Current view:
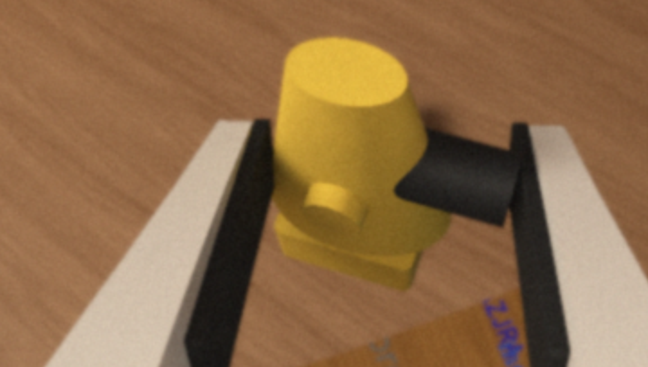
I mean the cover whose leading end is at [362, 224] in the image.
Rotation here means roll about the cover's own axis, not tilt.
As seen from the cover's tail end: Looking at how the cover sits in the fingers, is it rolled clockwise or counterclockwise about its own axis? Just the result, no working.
Clockwise

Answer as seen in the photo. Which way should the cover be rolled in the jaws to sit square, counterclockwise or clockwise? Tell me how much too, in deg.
Counterclockwise, 16°
